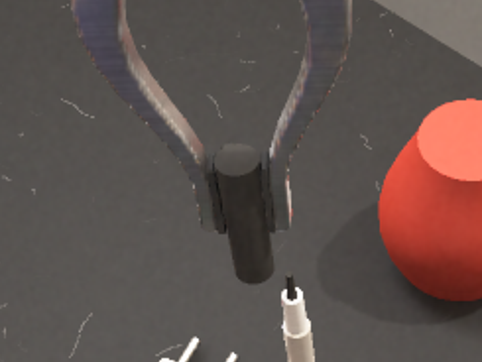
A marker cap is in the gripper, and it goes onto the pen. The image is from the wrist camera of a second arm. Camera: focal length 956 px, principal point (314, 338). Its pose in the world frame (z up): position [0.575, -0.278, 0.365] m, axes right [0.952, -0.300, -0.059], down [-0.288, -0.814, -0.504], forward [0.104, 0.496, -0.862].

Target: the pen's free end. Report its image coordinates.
(289, 274)
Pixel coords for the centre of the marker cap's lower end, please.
(254, 269)
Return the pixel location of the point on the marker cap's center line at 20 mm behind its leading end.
(246, 220)
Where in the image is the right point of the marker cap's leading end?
(274, 266)
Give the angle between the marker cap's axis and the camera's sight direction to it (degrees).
40
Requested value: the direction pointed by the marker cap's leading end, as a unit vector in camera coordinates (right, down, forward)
[0.05, 0.58, 0.81]
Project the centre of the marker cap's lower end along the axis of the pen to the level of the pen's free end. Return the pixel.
(255, 273)
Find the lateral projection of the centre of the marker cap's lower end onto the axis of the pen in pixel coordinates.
(288, 270)
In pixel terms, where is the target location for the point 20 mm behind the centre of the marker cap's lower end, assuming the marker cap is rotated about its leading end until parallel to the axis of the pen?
(245, 225)
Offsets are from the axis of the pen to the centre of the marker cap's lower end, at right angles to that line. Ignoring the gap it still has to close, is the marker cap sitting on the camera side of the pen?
No
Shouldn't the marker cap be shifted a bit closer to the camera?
Yes
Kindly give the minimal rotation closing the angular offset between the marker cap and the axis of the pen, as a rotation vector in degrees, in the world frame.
[5, -2, 0]
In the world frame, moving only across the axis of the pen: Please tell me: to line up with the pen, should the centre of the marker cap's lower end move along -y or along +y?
-y
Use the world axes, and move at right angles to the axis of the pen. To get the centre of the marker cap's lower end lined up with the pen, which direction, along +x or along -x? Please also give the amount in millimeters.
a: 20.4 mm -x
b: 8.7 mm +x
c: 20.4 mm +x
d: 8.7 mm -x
b
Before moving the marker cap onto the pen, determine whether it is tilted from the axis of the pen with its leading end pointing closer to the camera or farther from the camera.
Closer
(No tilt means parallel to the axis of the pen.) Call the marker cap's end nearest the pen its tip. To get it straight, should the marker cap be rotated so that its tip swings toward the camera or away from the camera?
Away from the camera
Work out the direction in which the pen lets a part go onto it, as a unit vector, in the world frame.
[0.00, 0.00, -1.00]
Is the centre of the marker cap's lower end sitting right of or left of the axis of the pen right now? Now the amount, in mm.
9.1 mm left
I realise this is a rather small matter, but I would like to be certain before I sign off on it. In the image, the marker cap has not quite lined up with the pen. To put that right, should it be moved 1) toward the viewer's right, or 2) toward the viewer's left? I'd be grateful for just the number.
1
